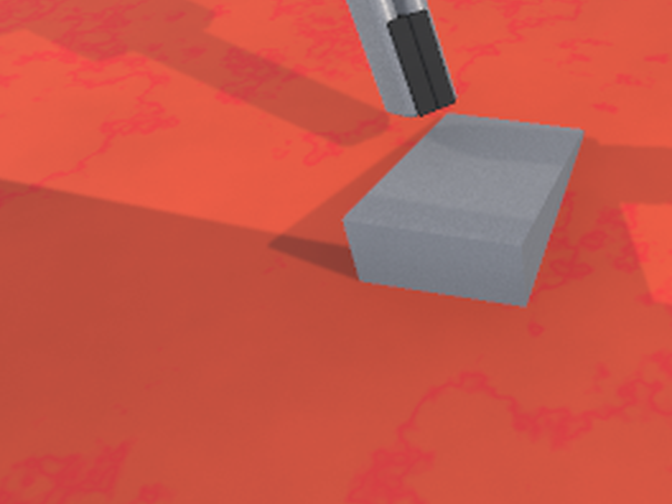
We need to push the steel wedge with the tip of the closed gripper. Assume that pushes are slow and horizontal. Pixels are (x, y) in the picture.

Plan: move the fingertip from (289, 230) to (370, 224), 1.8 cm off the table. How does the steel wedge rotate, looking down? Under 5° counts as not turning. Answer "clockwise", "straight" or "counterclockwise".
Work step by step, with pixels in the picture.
In the picture, it goes mostly right.
The center of mass is at (470, 203). Projected to the push's height, it's at (467, 179).
The push's line passes below the center of mass.
Pushing right, below the center of mass, turns it counterclockwise.
Answer: counterclockwise
